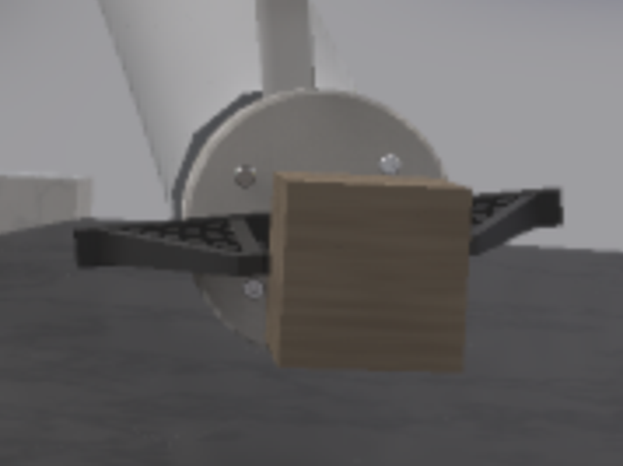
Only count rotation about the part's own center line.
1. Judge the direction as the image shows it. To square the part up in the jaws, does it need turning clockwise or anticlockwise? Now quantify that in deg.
anticlockwise, 7 degrees
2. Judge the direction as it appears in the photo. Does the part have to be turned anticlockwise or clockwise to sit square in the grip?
anticlockwise
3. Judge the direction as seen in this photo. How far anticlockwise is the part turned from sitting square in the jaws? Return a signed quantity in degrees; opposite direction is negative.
-7
